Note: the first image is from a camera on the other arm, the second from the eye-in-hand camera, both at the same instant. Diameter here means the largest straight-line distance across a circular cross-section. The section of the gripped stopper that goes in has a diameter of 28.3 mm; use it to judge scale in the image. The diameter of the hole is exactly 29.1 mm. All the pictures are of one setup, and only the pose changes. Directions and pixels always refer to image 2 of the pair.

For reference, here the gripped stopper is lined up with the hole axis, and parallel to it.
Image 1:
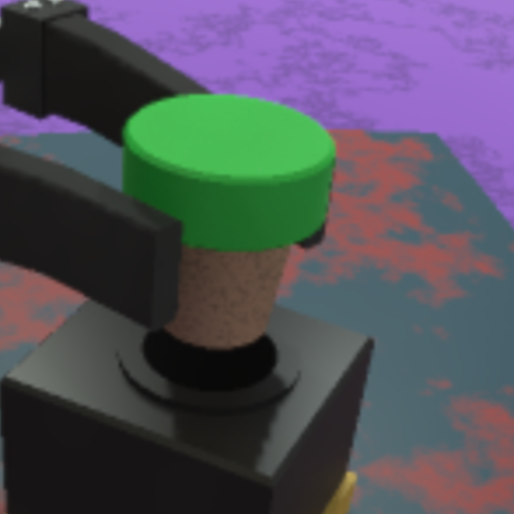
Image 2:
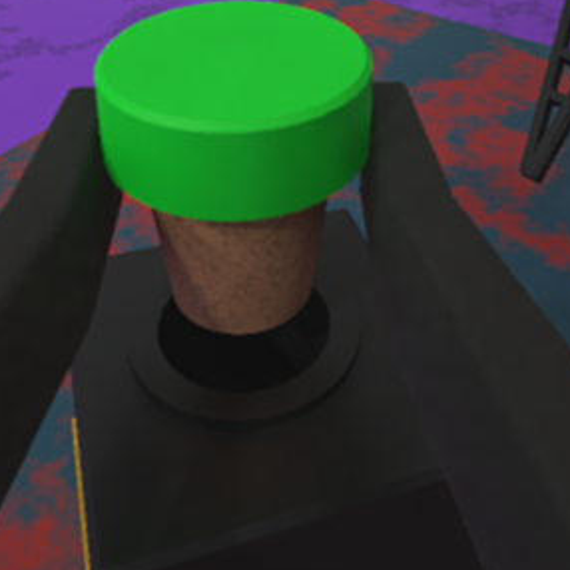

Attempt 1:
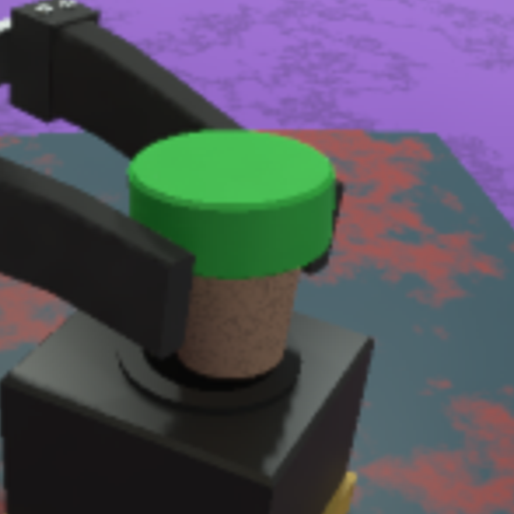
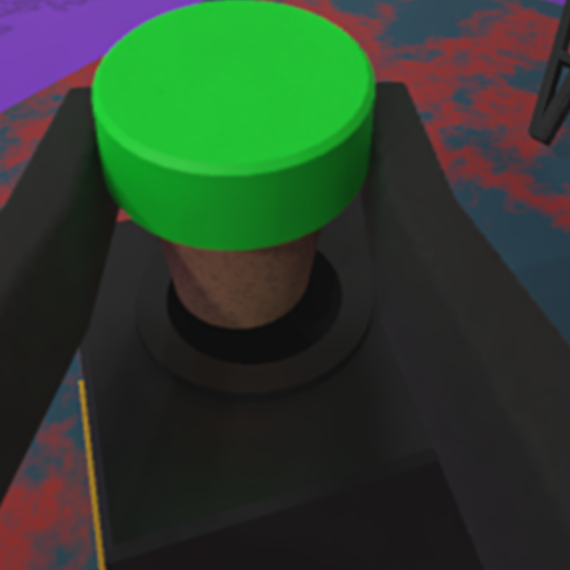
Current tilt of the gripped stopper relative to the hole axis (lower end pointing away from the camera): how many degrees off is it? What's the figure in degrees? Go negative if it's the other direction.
6

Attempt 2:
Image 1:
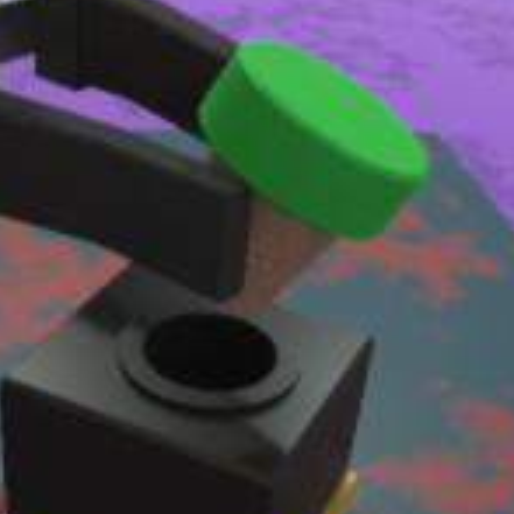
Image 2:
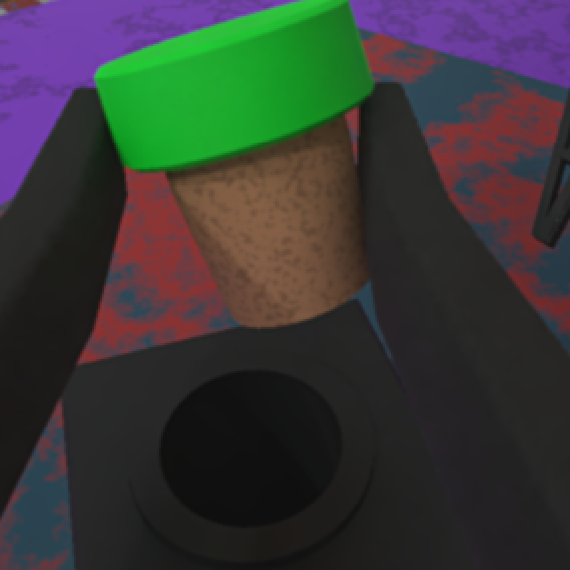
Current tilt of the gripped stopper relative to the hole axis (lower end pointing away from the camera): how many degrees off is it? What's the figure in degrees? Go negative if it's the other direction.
-21

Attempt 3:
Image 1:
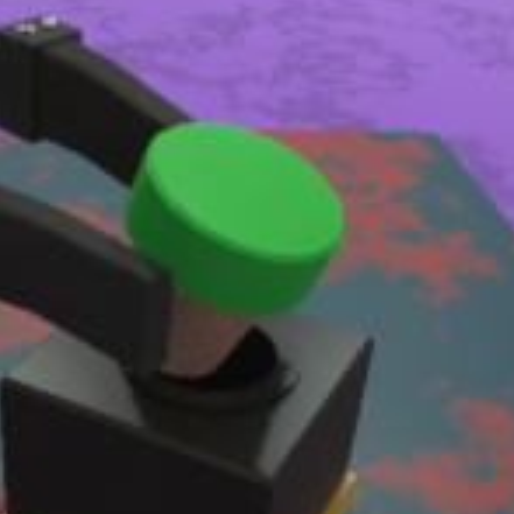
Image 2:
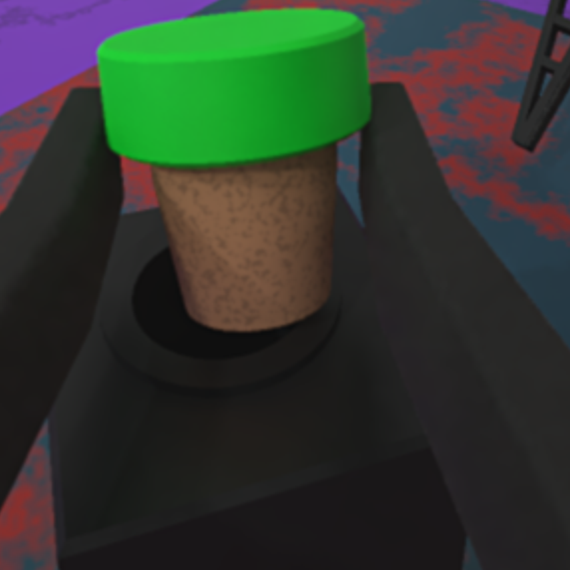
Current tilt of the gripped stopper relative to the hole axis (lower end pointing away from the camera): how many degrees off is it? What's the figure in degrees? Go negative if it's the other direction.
-19

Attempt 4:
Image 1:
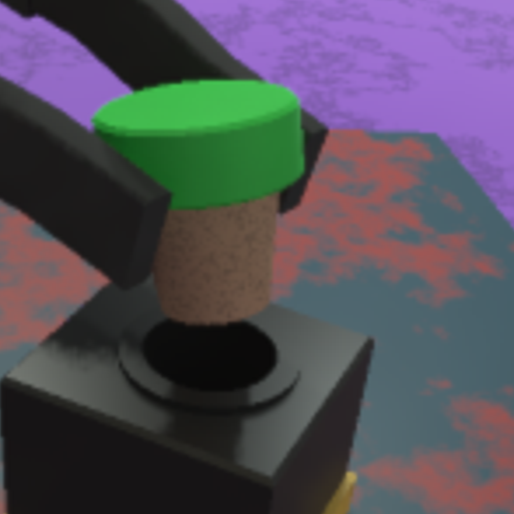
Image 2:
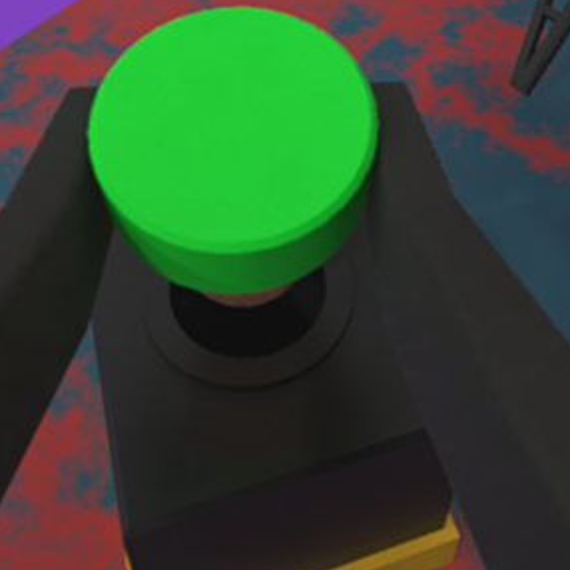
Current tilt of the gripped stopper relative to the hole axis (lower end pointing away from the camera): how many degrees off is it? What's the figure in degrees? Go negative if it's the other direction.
13
